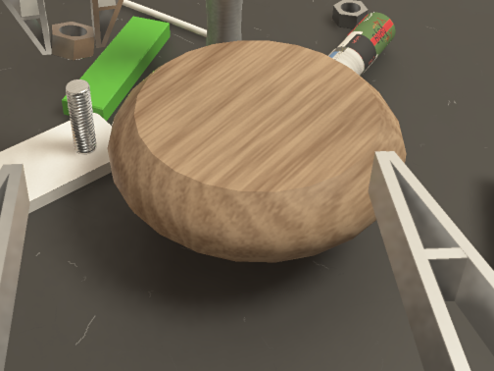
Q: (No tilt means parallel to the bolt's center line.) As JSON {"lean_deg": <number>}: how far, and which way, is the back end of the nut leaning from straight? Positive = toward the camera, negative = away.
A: {"lean_deg": -8.0}
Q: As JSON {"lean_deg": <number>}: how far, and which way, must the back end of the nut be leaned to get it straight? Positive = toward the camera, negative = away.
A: {"lean_deg": 8.0}
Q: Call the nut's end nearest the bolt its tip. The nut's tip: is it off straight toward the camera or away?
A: Toward, by 8.0°.
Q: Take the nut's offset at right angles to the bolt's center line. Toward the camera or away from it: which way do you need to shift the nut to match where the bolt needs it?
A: Away
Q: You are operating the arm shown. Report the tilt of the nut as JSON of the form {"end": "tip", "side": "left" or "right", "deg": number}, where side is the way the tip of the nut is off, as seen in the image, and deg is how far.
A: {"end": "tip", "side": "left", "deg": 11.0}
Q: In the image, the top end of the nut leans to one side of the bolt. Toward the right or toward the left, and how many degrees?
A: Toward the right, 11.0°
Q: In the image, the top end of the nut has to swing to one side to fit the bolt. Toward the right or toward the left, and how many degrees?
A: Toward the left, 11.0°
